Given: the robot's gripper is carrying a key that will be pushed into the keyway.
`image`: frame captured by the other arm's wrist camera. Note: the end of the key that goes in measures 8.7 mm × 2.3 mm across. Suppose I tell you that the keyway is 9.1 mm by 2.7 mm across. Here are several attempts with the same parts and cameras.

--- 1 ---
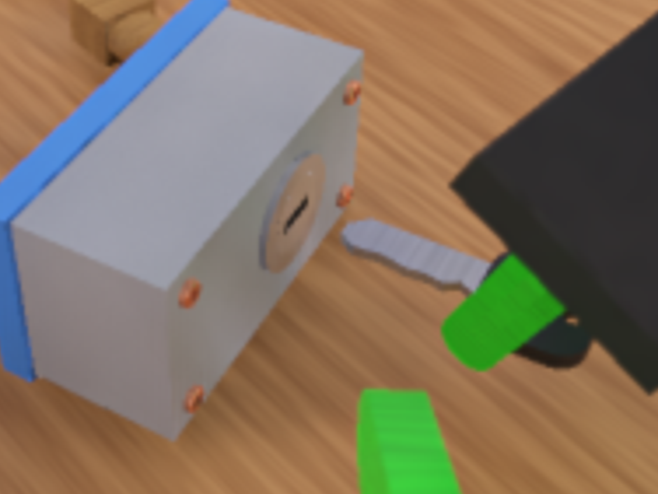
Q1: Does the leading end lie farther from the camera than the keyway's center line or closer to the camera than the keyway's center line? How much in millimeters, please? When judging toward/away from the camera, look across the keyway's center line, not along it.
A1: 0.0 mm

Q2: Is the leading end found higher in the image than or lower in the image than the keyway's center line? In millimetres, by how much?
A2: Lower, 0.1 mm
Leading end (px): [344, 232]
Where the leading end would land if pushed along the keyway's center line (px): [296, 214]
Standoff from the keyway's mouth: 9.3 mm

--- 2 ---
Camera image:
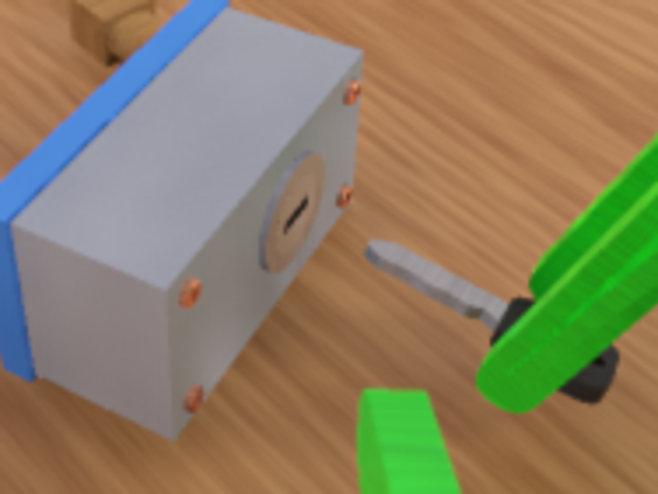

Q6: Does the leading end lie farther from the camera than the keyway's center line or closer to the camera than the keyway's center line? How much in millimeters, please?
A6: Closer, 0.9 mm

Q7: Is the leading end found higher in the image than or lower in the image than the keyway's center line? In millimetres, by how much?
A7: Lower, 1.0 mm
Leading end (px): [367, 247]
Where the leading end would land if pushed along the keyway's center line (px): [292, 218]
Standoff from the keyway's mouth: 14.2 mm

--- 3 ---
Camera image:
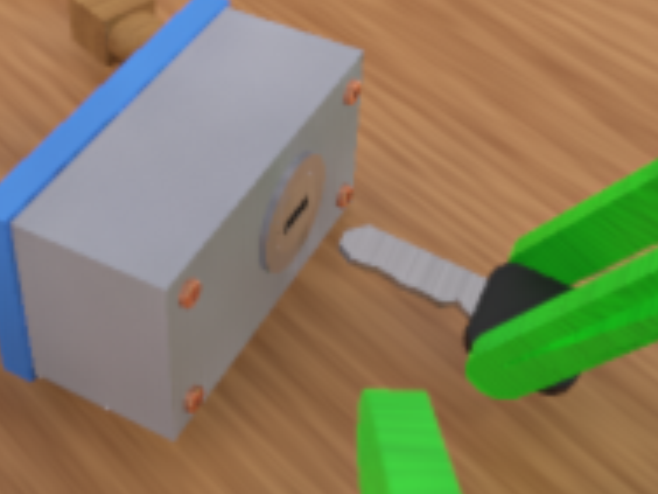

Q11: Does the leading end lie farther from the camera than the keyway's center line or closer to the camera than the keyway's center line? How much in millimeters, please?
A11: Closer, 0.3 mm

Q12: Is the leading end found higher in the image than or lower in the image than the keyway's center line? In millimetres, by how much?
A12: Lower, 1.4 mm
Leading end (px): [341, 240]
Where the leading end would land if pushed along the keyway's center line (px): [293, 221]
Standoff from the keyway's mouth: 9.4 mm
